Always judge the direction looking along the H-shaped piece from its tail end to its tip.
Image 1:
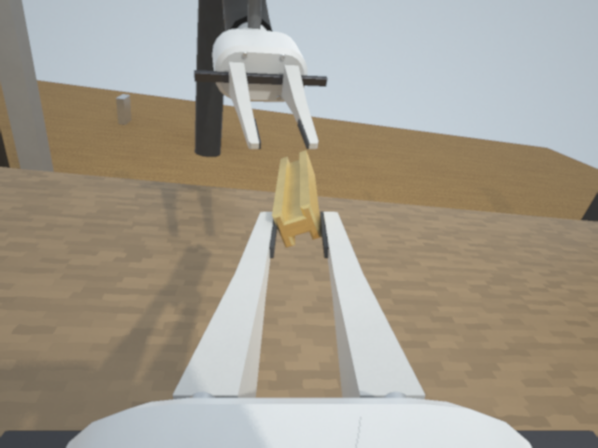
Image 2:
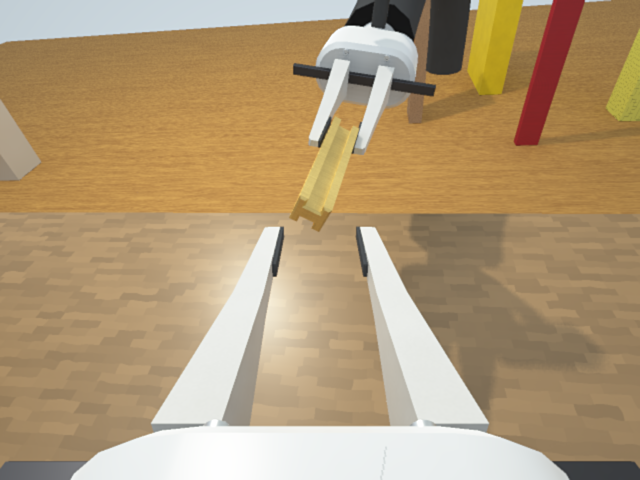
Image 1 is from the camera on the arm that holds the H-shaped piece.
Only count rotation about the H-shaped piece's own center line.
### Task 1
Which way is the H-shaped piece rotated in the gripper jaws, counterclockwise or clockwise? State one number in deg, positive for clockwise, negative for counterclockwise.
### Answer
-18.9
